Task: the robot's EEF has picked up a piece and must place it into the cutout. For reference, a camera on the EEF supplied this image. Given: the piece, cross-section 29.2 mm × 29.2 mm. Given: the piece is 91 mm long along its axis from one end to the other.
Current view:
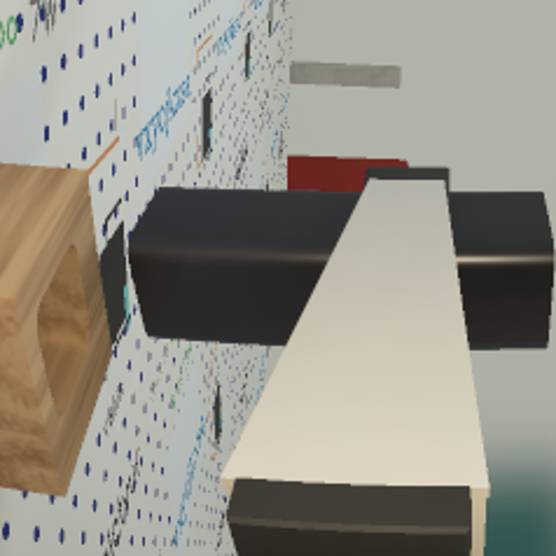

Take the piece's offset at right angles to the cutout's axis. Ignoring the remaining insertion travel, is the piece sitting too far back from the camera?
Yes.

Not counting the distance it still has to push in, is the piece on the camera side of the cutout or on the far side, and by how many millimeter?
On the far side, 23.7 mm.

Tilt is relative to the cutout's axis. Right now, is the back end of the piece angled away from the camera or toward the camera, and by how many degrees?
Toward the camera, 8 degrees

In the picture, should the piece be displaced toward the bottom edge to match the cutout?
Yes

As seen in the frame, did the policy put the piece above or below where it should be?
Above
